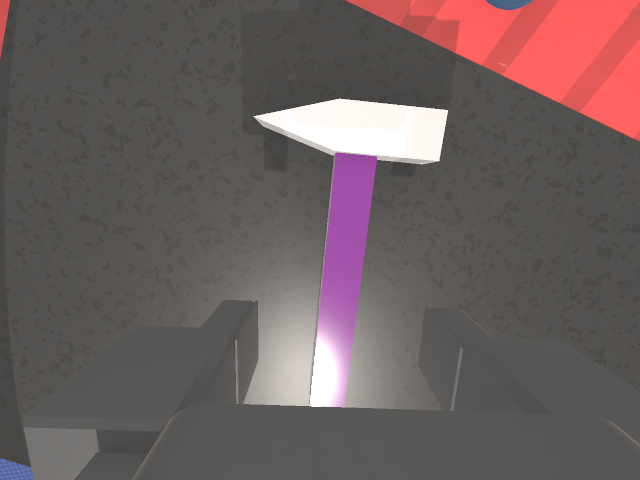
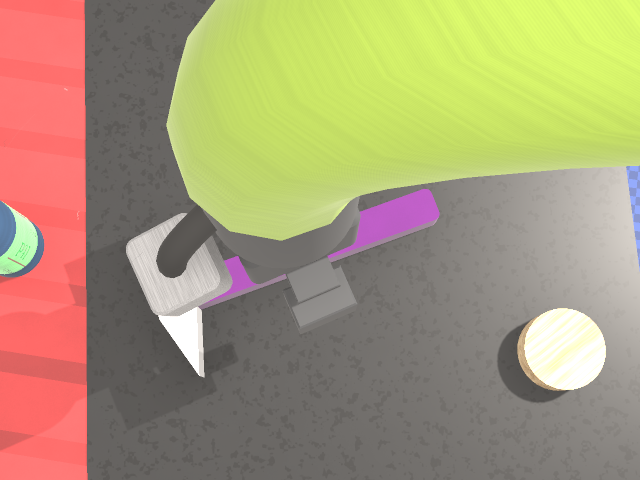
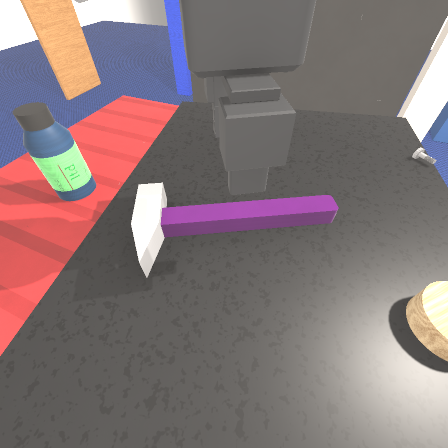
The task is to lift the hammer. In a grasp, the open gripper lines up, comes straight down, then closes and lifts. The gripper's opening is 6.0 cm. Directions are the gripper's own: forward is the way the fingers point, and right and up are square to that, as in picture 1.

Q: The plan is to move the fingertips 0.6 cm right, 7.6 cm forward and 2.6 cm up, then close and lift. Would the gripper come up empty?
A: No
